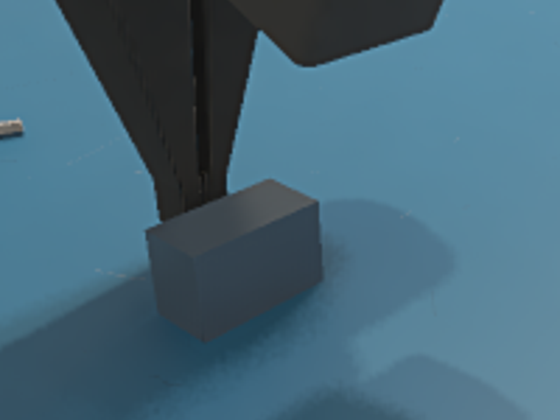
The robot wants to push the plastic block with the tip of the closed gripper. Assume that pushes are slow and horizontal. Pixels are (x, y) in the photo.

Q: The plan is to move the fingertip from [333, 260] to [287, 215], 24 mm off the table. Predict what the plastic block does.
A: It slides, and turns counterclockwise by about 30° (seen from above).
